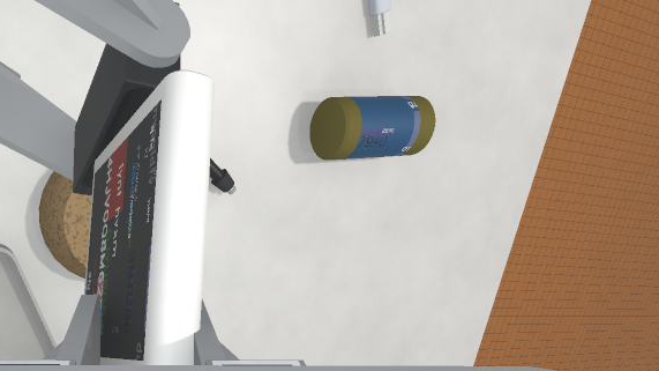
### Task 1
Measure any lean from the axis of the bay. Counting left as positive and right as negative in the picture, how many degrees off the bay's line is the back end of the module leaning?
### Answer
4°

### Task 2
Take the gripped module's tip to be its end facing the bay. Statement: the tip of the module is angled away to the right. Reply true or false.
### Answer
true

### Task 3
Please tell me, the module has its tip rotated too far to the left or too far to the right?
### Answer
Too far to the right.

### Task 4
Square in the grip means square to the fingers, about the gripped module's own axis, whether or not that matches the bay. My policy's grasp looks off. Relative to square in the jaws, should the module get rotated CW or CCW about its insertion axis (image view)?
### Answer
CCW

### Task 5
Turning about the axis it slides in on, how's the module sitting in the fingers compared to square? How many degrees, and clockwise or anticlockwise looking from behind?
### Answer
21 degrees clockwise

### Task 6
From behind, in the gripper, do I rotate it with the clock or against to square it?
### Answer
against

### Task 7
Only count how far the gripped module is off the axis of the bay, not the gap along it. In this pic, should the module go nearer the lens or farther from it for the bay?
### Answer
Farther

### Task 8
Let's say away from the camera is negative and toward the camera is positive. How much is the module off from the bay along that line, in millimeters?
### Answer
+25 mm

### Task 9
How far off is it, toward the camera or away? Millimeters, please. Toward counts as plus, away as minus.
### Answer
+25 mm

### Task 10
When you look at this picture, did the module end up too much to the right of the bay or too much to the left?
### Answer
right

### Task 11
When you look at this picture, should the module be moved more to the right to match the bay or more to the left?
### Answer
left

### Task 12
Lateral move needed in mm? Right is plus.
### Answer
-8 mm

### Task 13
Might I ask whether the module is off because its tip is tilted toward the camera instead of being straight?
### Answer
Yes

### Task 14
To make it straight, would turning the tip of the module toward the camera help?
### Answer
No

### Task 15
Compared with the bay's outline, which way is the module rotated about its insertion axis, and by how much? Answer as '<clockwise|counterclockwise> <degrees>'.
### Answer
clockwise 3
